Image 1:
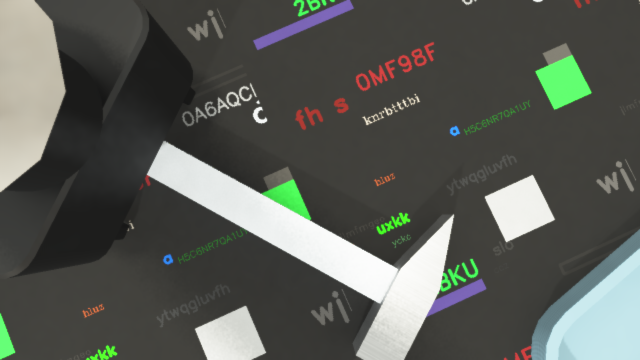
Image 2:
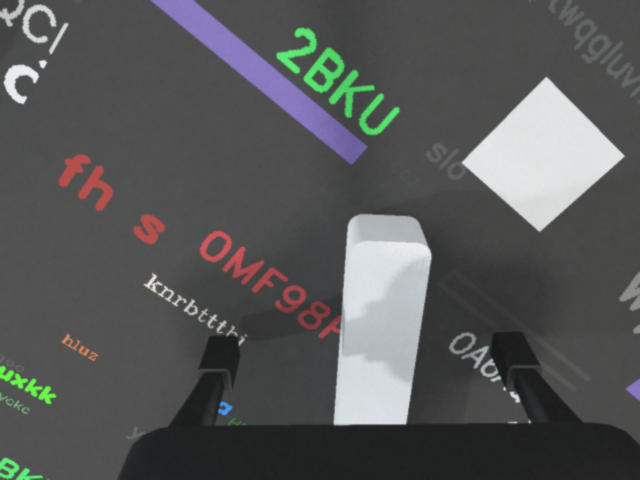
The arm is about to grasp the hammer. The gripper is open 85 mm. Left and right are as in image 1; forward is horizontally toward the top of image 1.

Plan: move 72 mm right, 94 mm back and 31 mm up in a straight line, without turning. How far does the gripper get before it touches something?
All the way
